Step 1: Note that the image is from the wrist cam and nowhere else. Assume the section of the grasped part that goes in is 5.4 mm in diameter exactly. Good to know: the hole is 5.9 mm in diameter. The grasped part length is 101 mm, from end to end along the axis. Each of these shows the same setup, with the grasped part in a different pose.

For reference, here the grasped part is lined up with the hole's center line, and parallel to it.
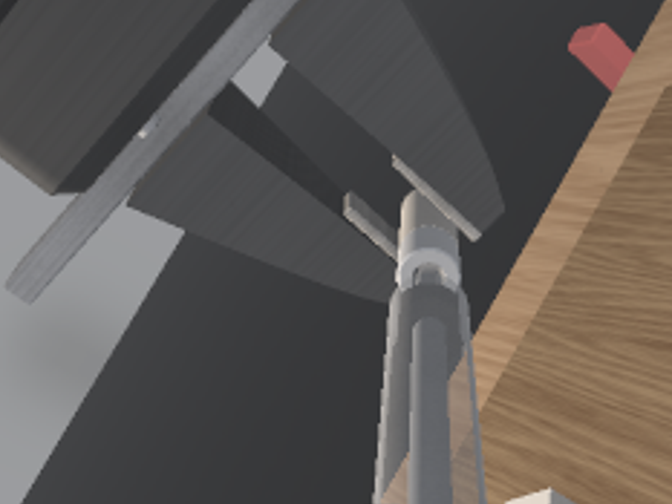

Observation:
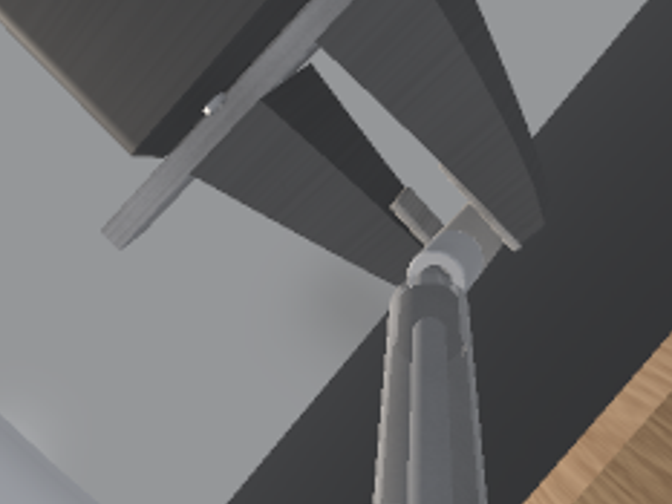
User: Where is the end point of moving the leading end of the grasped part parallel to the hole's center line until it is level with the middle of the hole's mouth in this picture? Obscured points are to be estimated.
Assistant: (437, 269)

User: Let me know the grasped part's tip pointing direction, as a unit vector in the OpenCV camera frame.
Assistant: [0.00, -0.48, 0.88]

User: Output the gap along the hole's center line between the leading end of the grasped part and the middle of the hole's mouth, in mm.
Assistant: 4.6

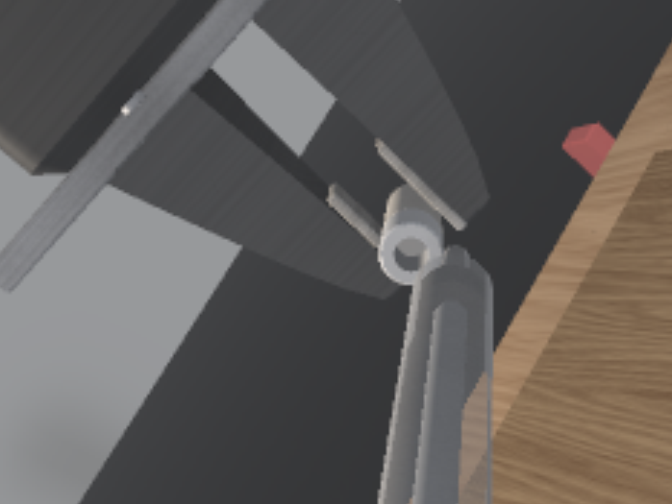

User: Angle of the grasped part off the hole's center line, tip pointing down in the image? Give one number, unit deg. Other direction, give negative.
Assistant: -9

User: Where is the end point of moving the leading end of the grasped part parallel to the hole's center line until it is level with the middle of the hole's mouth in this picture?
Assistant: (455, 256)

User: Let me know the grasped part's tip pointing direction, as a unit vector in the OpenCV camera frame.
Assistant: [0.05, -0.53, 0.85]

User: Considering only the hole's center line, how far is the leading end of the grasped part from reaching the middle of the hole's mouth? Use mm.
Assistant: Hard to tell when looking along the axis: probably 0 to 11 mm. A look from the side would help.

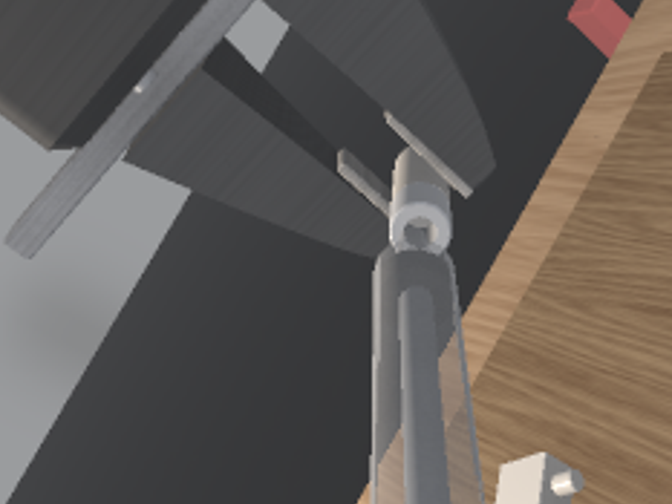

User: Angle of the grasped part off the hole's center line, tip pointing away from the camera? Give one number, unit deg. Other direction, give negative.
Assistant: -4

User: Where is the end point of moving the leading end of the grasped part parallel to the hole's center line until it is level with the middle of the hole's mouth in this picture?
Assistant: (412, 222)

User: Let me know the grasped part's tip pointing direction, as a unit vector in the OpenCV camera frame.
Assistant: [-0.04, -0.57, 0.82]

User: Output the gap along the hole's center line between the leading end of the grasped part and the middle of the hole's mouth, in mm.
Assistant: 7.6

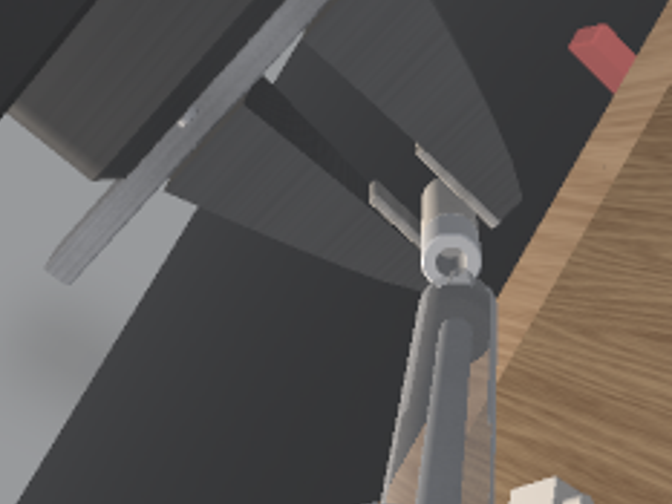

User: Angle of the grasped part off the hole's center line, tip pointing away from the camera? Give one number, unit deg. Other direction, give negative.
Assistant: 0

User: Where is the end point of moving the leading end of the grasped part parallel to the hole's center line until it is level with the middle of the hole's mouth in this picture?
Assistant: (459, 257)

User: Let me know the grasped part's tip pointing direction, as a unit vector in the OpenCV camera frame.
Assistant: [0.07, -0.48, 0.88]

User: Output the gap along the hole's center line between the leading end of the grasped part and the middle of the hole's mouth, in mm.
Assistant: 10.5
